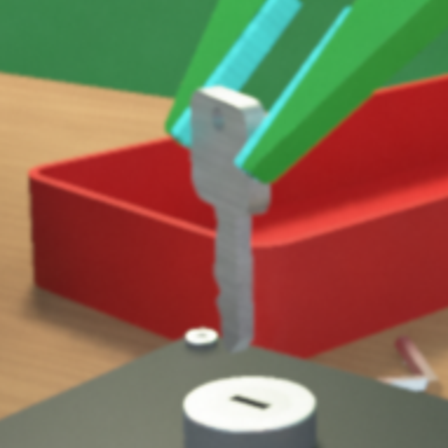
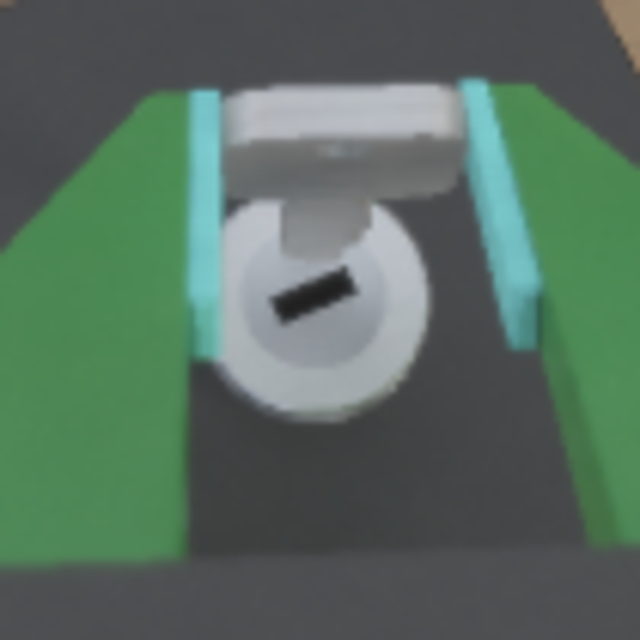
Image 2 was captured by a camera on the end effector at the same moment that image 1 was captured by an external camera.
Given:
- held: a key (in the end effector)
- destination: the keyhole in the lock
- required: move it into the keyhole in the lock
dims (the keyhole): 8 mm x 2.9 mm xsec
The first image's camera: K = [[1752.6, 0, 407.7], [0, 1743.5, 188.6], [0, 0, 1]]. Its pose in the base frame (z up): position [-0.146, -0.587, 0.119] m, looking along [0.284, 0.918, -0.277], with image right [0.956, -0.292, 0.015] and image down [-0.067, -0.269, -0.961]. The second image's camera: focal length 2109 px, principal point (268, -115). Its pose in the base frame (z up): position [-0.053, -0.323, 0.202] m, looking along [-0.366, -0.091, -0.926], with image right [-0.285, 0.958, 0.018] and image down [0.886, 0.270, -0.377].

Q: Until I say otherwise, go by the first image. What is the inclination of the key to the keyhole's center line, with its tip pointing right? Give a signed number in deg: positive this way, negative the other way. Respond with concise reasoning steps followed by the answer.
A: Tip at (234, 349)
30 mm back along its center line: (229, 171)
If it were straight, that would be at (232, 170)
The difference has a component of 2.5 px left
At about 6.43 px/mm, that's 2.5 / 6.43 = 0.4 mm
Its upper end leans asin(0.4 / 30) = 1° that way, so its tip points right
Answer: 1

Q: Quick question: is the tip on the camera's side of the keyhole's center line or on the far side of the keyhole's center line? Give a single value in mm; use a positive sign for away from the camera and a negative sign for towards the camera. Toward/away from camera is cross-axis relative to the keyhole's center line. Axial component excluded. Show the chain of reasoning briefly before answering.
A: Tip at (234, 349), keyhole at (249, 402)
Gap along the axis ≈ 9.7 mm
Pushed straight in, it lands at (235, 404)
Its miss has a component of 1.8 px towards the camera
Scale that way ≈ 2.41 px/mm
Offset = 1.8 / 2.41 = 0.7 mm
Answer: -0.7

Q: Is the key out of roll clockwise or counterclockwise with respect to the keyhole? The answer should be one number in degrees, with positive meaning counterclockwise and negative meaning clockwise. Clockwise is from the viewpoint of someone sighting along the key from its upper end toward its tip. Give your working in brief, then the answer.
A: Across its tip, its midline runs from (227, 350) to (241, 347)
Matched to the keyhole, that would run from (229, 351) to (239, 346)
So it's rolled about 21° clockwise
Answer: -21
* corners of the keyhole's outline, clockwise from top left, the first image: (225, 399), (236, 394), (274, 405), (263, 410)
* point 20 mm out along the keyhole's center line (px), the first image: (248, 287)
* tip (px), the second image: (322, 247)
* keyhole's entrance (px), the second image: (313, 295)
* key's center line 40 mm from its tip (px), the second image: (345, 120)
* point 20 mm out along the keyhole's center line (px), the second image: (323, 249)
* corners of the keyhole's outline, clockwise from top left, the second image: (268, 297), (346, 265), (359, 293), (280, 326)
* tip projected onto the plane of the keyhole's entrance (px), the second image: (318, 269)
